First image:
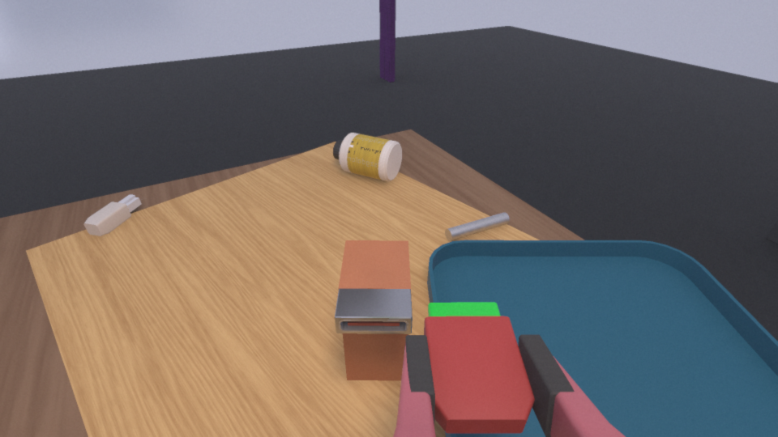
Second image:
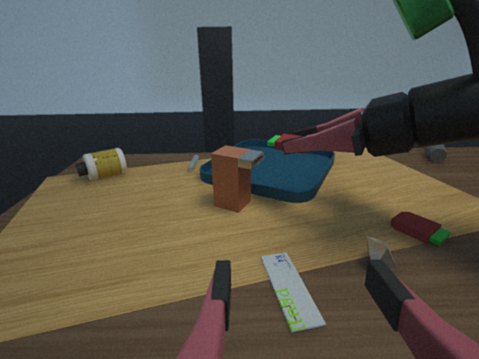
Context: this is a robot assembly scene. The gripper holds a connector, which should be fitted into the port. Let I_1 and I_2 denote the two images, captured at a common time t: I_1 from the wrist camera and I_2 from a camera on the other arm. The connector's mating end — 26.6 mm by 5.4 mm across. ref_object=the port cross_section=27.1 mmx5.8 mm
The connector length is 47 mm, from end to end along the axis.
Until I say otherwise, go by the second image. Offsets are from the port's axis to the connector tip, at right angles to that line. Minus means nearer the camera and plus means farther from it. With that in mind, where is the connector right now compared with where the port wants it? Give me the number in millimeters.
+28 mm
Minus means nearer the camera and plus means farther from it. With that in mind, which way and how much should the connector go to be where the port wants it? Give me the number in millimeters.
-28 mm
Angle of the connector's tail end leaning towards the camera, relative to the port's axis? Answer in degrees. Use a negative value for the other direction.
0
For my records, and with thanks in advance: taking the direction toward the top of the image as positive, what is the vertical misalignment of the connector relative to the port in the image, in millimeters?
+25 mm
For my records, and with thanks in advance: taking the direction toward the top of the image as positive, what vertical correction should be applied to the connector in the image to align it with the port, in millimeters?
-25 mm
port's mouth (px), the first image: (373, 326)
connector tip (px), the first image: (462, 306)
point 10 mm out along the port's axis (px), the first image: (372, 346)
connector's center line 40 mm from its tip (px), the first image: (481, 404)
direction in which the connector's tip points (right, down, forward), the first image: [0.01, -0.57, 0.82]
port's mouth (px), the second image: (257, 160)
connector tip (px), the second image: (271, 140)
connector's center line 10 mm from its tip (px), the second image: (279, 141)
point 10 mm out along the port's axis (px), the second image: (266, 161)
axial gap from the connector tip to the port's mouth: 1 mm
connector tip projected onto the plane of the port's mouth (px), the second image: (270, 140)
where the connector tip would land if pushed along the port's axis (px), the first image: (461, 304)
